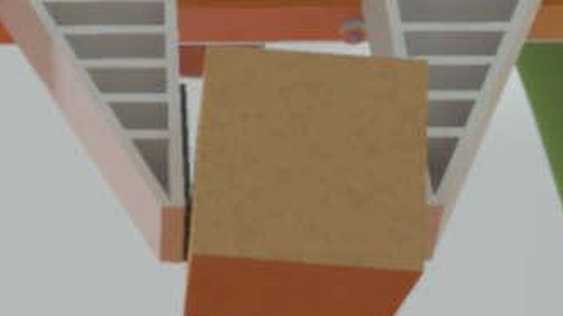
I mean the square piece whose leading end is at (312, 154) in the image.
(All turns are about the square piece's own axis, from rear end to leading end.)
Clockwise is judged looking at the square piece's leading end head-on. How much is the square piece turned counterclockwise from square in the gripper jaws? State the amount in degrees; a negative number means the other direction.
-5

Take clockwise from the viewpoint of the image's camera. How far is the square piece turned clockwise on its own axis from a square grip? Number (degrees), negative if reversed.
5

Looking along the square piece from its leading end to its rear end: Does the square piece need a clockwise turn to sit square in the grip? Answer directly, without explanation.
no
